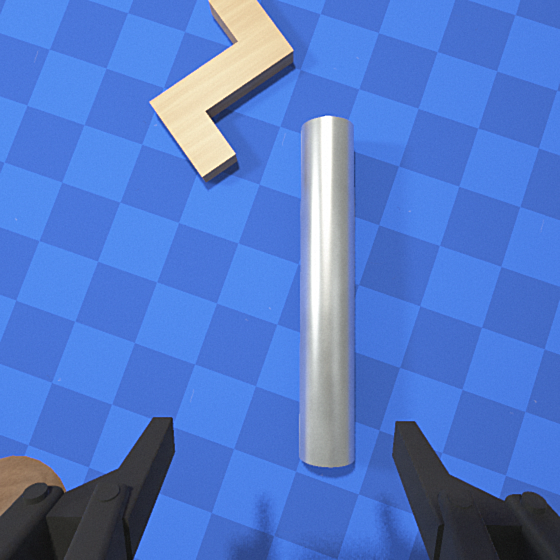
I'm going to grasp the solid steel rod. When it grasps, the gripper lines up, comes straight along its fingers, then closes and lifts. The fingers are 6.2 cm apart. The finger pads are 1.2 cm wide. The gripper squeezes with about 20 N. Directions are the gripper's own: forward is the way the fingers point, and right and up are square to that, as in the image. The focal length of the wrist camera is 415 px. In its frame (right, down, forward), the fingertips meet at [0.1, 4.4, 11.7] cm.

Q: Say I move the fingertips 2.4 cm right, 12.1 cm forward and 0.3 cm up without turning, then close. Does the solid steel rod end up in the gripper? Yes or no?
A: No

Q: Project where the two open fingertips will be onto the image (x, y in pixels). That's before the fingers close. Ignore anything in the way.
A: [273, 293] and [384, 295]

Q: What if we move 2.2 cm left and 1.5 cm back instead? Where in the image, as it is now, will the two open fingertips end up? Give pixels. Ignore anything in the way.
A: [70, 472] and [319, 477]

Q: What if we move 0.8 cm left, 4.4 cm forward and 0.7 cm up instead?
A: [180, 344] and [344, 347]
